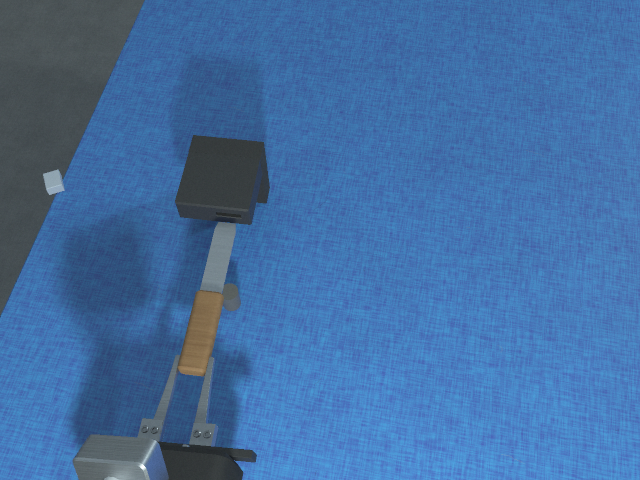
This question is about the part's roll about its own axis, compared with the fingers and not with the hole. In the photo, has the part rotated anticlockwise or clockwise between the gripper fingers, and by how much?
It has rotated 10° clockwise between the fingers.
